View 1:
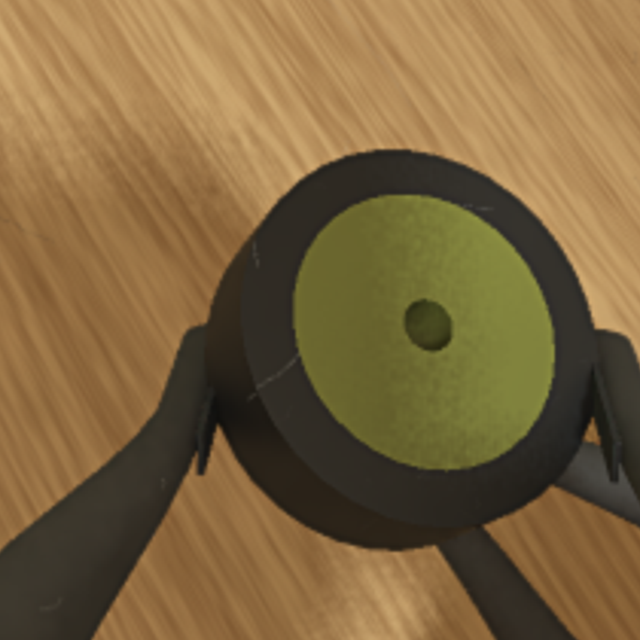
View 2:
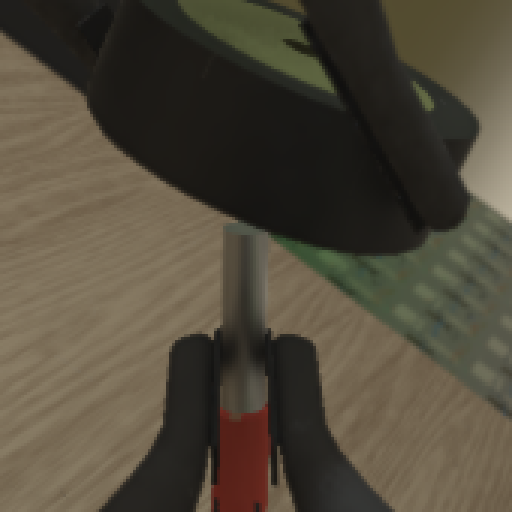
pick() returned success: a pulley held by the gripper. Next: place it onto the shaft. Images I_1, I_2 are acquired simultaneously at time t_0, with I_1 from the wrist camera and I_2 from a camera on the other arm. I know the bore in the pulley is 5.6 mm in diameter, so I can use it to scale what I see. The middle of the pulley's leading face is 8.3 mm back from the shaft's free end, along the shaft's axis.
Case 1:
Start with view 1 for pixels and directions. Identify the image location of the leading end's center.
(377, 364)
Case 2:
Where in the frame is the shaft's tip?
(342, 356)
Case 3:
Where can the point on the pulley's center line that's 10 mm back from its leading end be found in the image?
(413, 336)
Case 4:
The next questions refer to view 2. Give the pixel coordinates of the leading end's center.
(256, 163)
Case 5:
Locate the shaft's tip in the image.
(246, 228)
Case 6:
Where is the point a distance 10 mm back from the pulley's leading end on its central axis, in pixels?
(292, 81)
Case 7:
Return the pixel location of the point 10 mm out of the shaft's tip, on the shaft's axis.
(248, 141)
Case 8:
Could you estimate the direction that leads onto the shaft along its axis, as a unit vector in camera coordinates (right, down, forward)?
[-0.02, 0.98, 0.20]
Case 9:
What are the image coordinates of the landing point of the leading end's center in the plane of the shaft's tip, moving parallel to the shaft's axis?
(254, 237)
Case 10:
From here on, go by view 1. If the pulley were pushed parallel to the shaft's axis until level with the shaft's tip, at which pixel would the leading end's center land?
(370, 369)
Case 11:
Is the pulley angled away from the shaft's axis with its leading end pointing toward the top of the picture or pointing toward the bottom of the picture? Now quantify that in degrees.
13° down
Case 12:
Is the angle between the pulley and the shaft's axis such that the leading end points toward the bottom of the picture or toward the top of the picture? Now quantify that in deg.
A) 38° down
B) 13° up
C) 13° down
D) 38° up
C
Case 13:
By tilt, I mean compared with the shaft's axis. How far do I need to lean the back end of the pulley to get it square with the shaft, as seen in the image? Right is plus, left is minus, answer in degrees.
-17°
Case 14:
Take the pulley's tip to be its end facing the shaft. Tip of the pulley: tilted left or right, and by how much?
Left by 17°
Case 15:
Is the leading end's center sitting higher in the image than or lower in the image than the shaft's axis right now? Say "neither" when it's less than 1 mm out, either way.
lower
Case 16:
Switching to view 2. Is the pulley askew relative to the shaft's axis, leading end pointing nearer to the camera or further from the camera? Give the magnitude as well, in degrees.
5° further
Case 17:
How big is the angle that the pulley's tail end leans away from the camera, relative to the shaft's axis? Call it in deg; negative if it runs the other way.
-5
